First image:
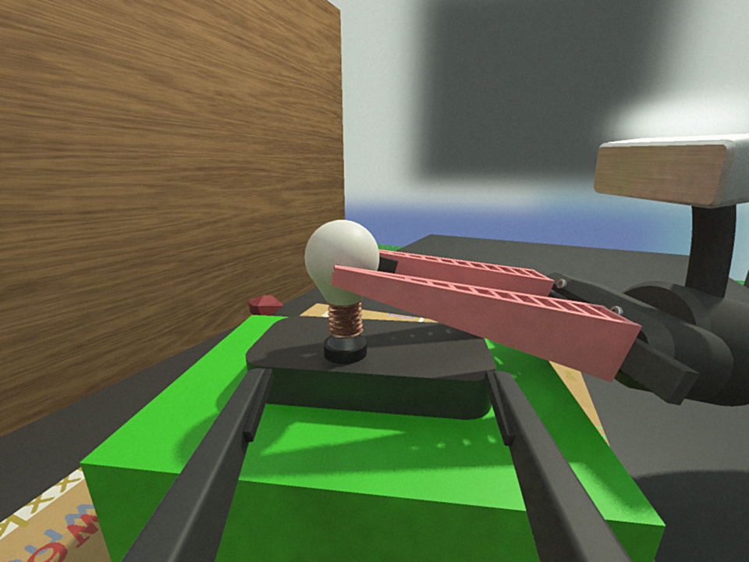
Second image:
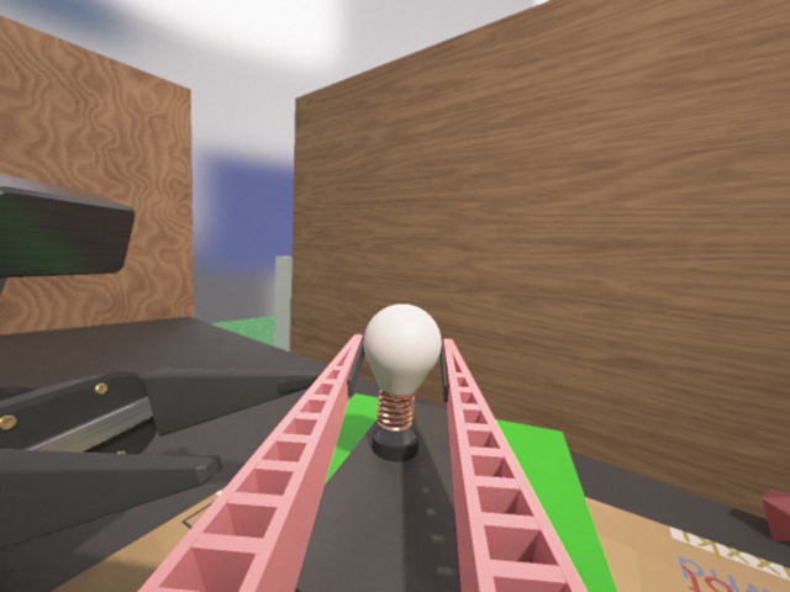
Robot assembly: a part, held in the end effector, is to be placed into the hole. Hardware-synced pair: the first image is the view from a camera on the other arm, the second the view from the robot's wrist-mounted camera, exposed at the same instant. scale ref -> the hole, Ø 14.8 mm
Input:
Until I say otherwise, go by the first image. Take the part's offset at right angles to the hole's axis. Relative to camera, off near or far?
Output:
Near

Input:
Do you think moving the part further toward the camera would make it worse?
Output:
Yes

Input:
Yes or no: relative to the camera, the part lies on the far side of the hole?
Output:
No

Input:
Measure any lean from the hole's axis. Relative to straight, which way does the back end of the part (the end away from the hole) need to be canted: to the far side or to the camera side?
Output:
Camera side

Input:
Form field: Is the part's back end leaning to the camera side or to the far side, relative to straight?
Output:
The back end leans 2.5° to the far side.
